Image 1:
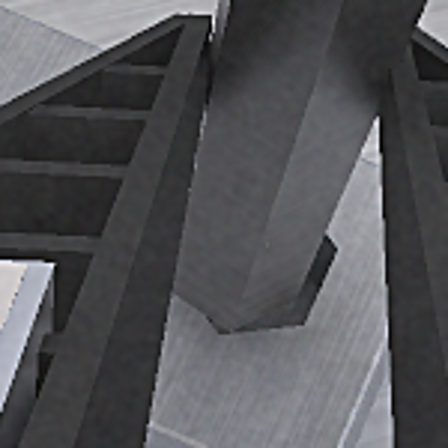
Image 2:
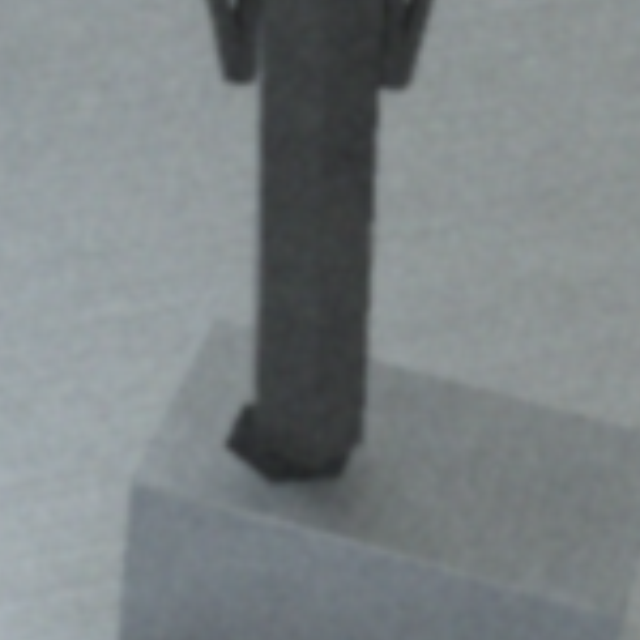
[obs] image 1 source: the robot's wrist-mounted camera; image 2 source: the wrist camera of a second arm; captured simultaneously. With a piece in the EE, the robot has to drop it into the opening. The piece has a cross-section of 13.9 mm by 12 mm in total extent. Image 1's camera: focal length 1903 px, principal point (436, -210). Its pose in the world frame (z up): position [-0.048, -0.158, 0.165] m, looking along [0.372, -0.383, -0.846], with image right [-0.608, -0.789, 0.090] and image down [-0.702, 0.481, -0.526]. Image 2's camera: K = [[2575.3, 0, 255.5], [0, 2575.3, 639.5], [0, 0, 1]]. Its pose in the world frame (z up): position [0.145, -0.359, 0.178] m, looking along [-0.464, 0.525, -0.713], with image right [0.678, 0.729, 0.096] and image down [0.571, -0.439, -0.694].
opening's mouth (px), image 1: (255, 258)
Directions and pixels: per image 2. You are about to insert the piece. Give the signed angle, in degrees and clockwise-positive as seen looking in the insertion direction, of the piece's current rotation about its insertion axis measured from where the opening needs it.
-21°
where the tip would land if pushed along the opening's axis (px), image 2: (306, 436)
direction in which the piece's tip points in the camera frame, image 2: [-0.01, 0.72, 0.69]
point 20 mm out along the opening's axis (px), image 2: (311, 301)
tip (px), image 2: (308, 425)
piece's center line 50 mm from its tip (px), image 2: (318, 36)
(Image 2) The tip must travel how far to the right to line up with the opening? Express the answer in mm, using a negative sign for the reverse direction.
-1.7
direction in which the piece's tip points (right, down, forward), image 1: [-0.17, 0.48, 0.86]
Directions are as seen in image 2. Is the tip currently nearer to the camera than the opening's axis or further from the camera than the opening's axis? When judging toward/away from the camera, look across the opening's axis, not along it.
further
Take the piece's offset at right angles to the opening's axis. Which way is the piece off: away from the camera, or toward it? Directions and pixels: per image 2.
away
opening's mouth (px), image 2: (291, 440)
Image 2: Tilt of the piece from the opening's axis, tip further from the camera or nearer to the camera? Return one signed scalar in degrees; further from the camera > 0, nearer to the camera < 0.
-1
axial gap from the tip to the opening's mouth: 1.6 mm
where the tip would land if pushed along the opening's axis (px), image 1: (235, 264)
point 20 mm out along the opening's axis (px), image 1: (257, 185)
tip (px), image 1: (235, 258)
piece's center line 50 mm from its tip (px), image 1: (293, 71)
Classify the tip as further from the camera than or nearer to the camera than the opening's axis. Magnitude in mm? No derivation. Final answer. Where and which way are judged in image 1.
nearer, 0.6 mm
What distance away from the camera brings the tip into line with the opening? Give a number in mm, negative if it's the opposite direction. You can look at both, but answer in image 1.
+0.6
